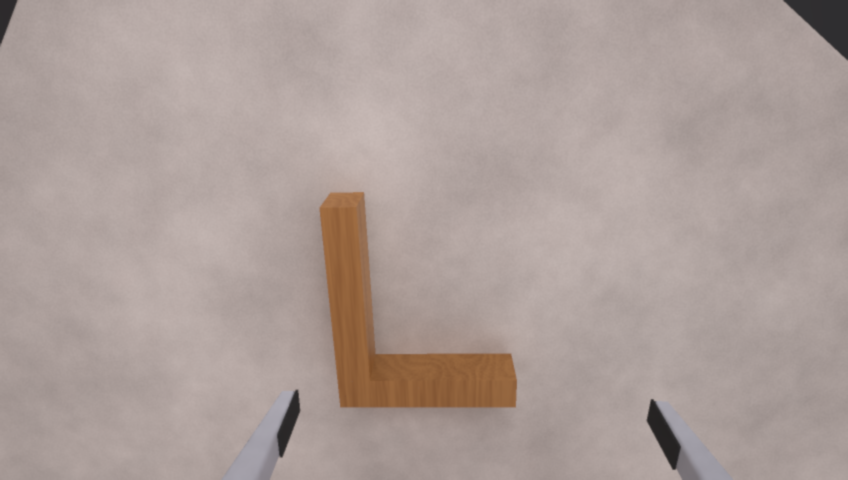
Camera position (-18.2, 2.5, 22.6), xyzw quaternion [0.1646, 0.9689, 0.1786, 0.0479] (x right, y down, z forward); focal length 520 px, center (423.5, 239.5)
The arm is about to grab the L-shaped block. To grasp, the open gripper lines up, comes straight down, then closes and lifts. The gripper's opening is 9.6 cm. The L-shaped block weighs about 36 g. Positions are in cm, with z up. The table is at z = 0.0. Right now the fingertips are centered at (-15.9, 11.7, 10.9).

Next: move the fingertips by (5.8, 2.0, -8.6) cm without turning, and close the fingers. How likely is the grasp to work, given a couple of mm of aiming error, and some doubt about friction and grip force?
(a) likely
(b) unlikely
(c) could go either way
c

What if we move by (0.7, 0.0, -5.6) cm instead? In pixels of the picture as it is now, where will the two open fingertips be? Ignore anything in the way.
(320, 309) and (574, 315)

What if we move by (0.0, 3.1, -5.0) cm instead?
(365, 379) and (616, 386)

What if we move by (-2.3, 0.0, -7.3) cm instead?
(396, 268) and (637, 273)

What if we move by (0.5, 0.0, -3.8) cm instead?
(315, 332) and (593, 339)

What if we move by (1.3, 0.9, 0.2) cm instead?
(268, 440) and (609, 450)

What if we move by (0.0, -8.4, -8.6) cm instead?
(265, 79) and (520, 82)

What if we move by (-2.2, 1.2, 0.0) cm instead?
(388, 413) and (736, 423)
